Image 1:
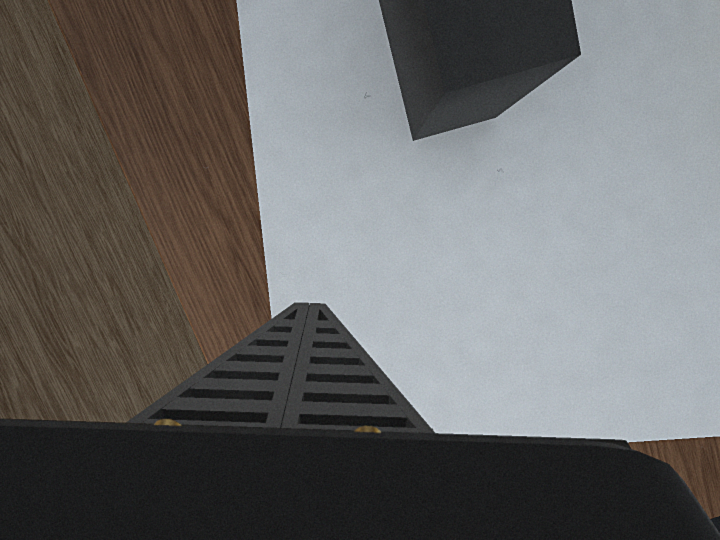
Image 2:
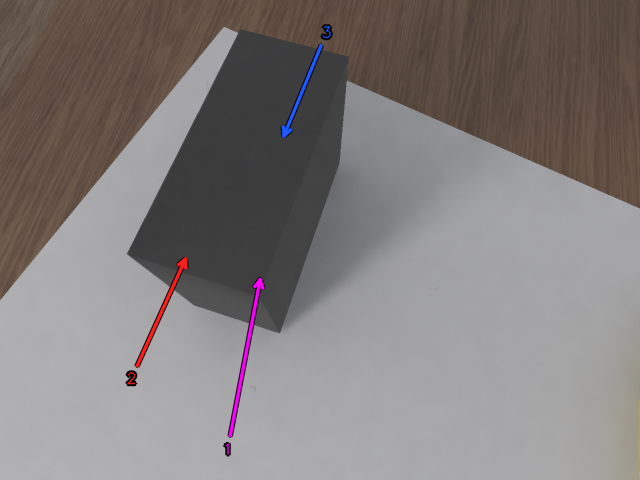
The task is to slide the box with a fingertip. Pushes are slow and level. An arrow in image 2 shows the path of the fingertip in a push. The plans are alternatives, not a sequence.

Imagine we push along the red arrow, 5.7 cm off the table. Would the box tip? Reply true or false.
false

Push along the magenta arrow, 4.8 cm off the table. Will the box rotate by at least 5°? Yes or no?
No
